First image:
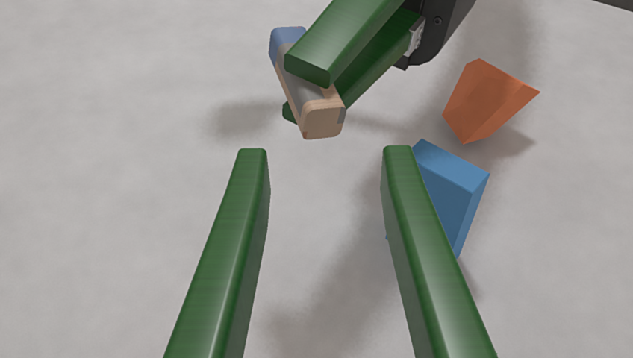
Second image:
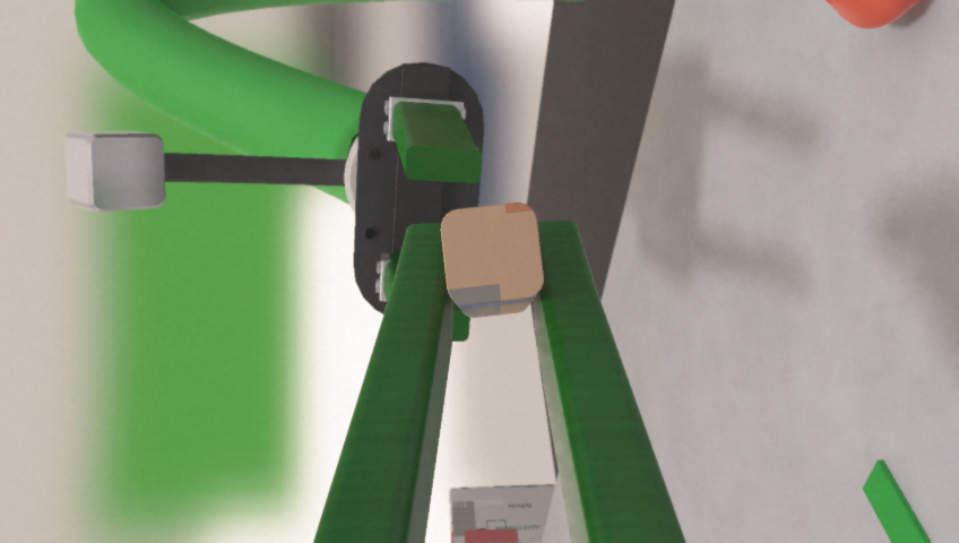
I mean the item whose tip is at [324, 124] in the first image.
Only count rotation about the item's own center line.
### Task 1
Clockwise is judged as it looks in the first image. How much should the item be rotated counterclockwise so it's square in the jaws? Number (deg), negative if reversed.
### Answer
5

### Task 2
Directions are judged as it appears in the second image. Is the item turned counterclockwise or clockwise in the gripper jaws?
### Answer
counterclockwise

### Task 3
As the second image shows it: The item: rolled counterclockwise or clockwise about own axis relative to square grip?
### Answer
counterclockwise

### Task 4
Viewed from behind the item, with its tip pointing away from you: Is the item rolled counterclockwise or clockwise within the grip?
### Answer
counterclockwise
